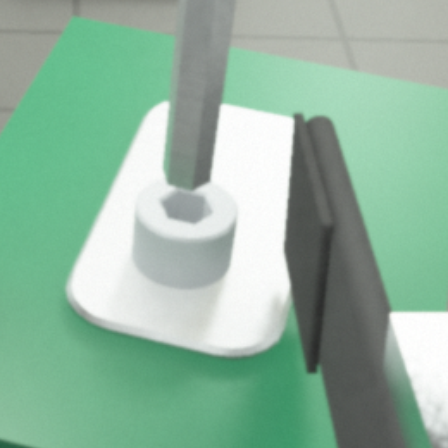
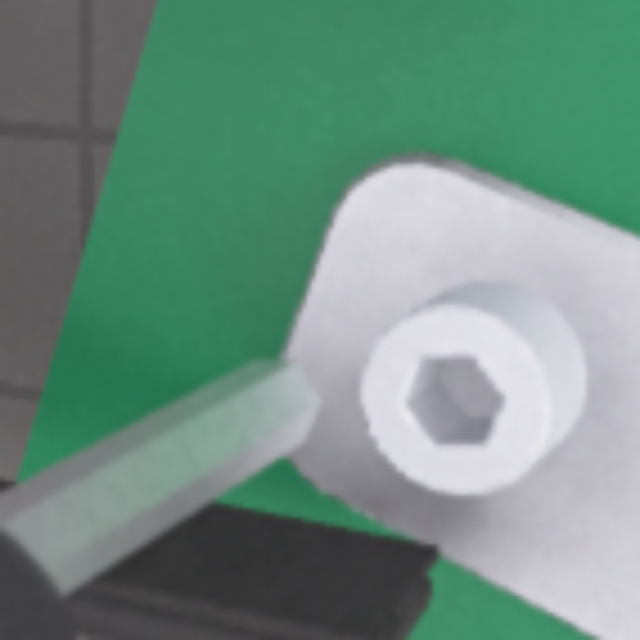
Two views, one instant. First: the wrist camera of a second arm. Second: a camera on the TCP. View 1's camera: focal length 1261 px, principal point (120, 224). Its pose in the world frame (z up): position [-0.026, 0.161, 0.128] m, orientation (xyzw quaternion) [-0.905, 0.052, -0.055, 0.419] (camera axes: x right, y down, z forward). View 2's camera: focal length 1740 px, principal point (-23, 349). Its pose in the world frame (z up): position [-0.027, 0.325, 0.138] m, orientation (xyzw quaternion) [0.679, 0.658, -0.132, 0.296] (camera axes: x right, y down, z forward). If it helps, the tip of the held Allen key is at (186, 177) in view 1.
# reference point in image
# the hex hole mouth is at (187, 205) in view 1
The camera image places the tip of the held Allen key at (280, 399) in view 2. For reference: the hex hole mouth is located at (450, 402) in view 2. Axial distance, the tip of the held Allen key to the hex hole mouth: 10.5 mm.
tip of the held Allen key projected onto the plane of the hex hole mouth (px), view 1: (178, 245)
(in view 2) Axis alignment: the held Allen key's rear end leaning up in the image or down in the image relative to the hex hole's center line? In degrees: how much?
0 degrees
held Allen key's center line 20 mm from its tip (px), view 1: (203, 32)
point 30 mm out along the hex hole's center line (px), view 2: (256, 542)
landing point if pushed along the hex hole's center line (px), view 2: (345, 361)
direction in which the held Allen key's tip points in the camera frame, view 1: [-0.06, 0.76, 0.65]
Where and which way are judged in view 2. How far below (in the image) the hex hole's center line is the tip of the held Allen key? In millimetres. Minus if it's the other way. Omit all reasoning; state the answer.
-2
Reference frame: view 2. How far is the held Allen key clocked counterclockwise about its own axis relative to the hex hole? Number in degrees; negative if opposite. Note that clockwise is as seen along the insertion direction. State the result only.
-4
